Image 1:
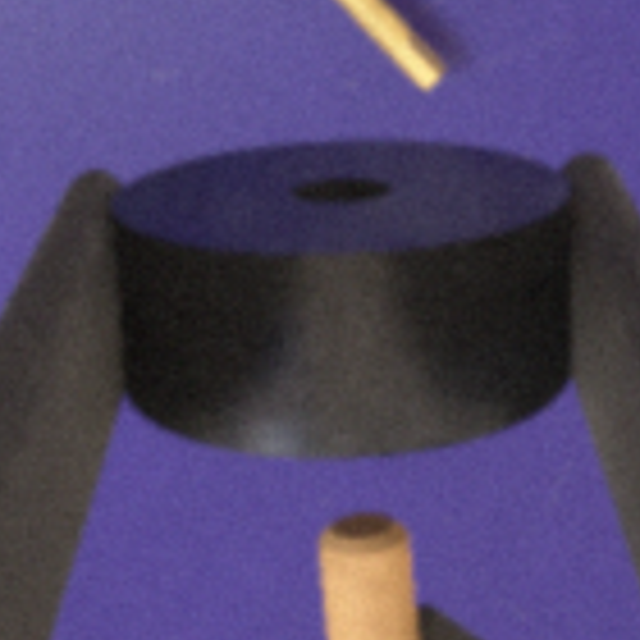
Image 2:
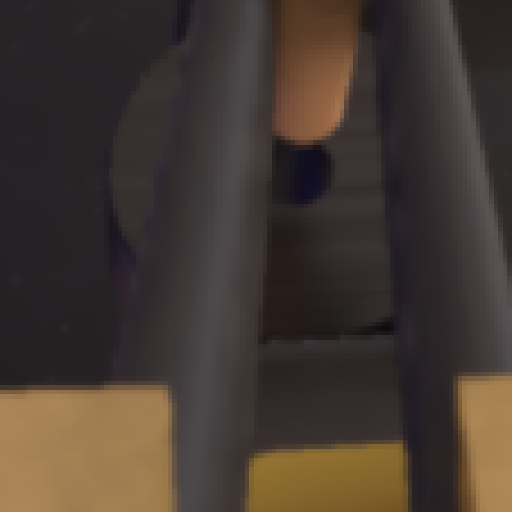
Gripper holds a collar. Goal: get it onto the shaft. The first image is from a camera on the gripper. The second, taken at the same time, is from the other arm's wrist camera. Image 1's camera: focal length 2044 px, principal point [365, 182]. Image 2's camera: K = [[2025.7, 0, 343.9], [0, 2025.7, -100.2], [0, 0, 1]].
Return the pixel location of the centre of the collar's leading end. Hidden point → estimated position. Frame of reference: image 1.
[348, 377]

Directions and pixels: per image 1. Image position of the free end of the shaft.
[362, 525]

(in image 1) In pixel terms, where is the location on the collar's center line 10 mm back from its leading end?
[342, 237]

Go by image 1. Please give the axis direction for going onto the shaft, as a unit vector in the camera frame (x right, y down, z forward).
[0.09, 0.97, 0.24]

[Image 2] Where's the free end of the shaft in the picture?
[301, 110]

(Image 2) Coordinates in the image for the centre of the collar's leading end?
[291, 169]

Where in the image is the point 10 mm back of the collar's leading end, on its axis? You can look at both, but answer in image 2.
[284, 222]

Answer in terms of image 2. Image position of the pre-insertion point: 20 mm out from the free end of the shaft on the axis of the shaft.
[284, 213]

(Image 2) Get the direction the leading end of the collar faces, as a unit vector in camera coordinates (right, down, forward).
[0.09, -0.58, -0.81]

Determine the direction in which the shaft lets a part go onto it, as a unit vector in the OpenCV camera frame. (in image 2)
[0.09, -0.53, -0.84]

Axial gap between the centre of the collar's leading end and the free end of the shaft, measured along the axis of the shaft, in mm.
11 mm

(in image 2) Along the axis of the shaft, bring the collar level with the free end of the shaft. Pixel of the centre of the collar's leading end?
[301, 109]

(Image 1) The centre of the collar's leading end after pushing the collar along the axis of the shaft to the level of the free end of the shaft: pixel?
[361, 525]

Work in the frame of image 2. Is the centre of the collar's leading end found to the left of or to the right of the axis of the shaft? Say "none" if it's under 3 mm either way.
none

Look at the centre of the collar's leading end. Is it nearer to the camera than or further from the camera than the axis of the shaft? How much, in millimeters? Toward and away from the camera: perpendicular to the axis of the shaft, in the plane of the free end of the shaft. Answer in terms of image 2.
0 mm

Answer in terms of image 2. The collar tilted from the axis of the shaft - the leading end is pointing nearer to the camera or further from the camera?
further
